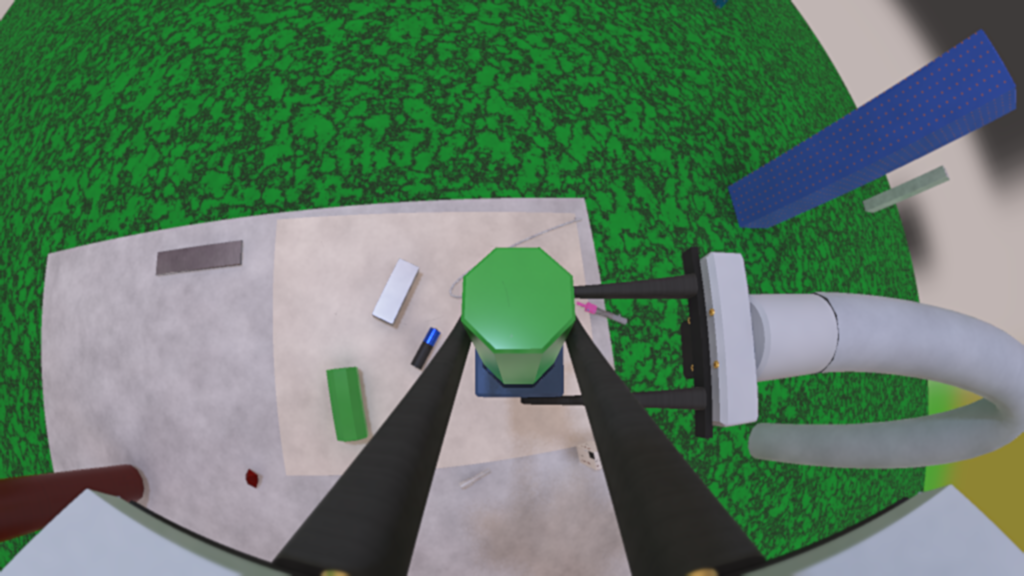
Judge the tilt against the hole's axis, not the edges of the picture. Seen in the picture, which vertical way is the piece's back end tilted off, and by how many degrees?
Up, 6°

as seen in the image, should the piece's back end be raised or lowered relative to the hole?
it should be lowered.
